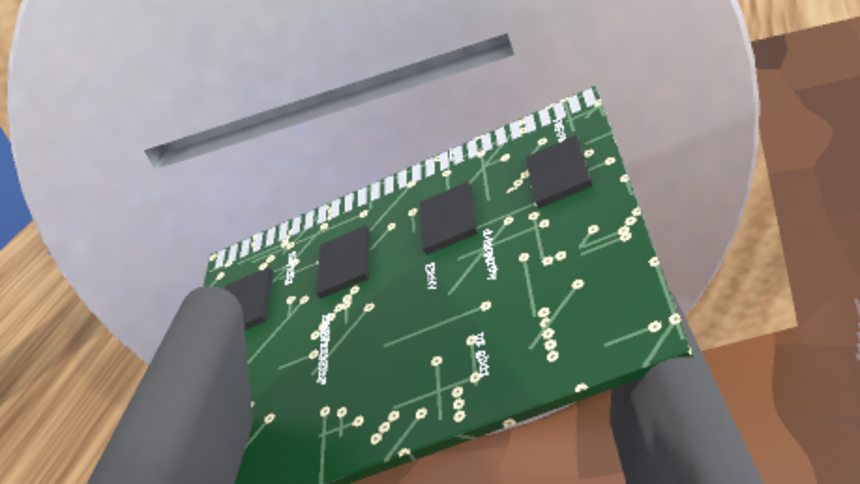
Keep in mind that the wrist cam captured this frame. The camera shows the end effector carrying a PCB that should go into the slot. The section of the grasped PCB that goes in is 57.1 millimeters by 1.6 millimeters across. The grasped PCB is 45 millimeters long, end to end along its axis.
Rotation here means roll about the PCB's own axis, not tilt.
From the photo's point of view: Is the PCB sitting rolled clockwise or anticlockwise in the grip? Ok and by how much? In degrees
26° anticlockwise
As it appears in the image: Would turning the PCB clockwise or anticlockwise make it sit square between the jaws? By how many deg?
26° clockwise
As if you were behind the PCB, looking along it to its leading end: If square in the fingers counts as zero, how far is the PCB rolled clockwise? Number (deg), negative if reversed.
-26
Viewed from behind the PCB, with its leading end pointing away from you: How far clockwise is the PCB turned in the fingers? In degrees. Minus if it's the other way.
-26
